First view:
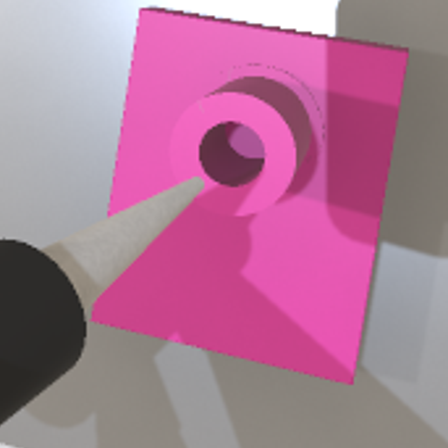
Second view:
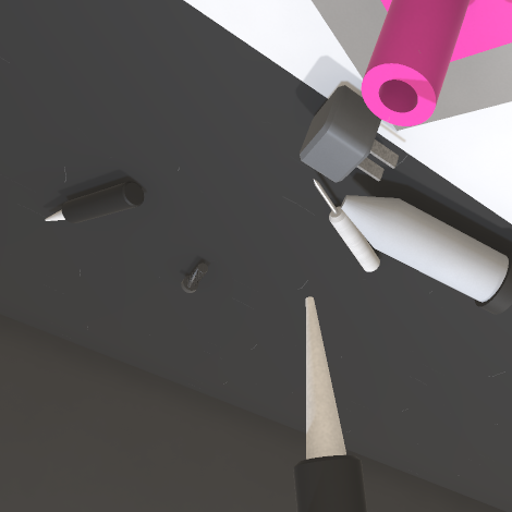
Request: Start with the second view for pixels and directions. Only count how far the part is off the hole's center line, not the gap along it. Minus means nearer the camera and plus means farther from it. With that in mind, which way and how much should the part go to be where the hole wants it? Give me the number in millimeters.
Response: -1.4 mm
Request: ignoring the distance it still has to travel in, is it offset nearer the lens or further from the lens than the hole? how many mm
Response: further from the lens, 1.4 mm
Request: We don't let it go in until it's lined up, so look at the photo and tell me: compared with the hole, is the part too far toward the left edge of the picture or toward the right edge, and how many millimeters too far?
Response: Toward the left edge, 4.1 mm
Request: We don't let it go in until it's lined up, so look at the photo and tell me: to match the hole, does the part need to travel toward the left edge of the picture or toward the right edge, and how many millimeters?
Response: Toward the right edge, 4.1 mm
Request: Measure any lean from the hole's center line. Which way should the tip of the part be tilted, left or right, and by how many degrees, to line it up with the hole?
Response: Right, 24 degrees
